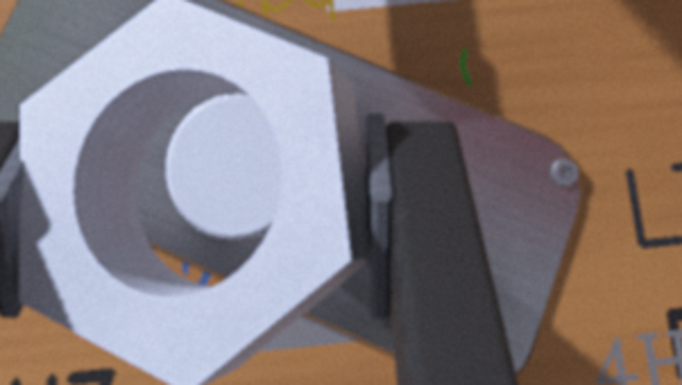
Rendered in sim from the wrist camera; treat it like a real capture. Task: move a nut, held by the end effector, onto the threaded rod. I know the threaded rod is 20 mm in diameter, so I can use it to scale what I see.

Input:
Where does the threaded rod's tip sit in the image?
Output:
(234, 165)

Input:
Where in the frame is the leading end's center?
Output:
(224, 186)

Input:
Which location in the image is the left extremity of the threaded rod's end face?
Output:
(169, 165)

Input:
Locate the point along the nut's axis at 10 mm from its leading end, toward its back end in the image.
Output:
(197, 181)

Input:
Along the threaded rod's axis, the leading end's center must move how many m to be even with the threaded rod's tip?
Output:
Unclear when looking along the axis: roughly 0.0110 to 0.0260 m. A look from the side would help.

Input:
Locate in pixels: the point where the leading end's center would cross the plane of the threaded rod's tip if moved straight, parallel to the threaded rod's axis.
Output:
(243, 176)

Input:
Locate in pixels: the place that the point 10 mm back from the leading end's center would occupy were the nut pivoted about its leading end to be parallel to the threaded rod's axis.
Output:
(213, 192)

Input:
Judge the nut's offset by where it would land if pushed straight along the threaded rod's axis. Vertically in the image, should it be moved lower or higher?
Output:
Higher

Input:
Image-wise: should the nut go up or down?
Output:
Up

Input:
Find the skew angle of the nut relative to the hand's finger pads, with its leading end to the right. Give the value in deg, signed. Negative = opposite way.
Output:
+10

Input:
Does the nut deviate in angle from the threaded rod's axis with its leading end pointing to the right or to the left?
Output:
right

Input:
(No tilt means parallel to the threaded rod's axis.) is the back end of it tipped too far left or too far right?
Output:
left

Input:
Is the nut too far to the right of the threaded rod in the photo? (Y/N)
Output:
Y

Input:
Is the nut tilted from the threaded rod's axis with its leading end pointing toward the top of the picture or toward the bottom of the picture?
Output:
down
